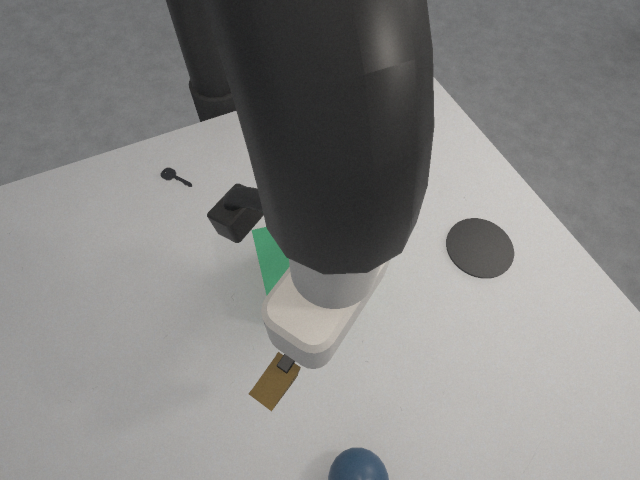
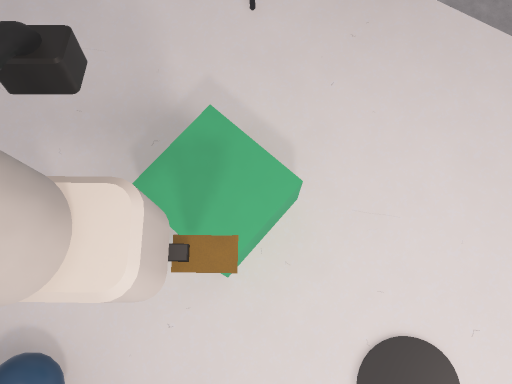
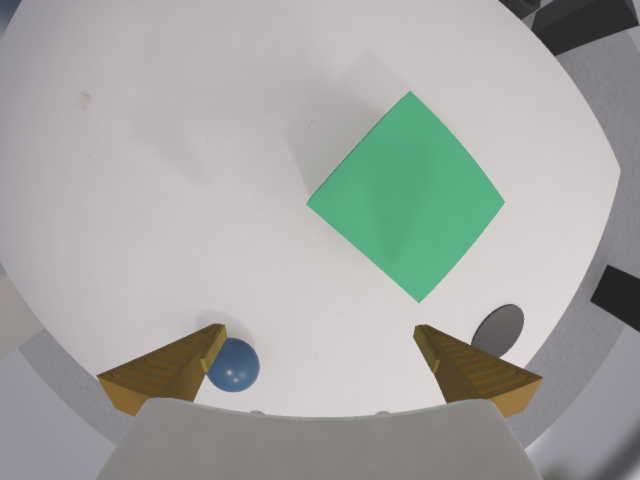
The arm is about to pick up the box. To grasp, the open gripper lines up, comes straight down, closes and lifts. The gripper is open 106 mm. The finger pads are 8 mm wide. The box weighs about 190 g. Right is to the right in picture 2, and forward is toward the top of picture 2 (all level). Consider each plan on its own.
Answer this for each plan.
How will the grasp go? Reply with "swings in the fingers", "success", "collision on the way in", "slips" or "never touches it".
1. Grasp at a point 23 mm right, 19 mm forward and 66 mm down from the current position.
collision on the way in
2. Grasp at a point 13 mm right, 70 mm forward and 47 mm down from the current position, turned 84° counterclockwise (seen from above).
slips
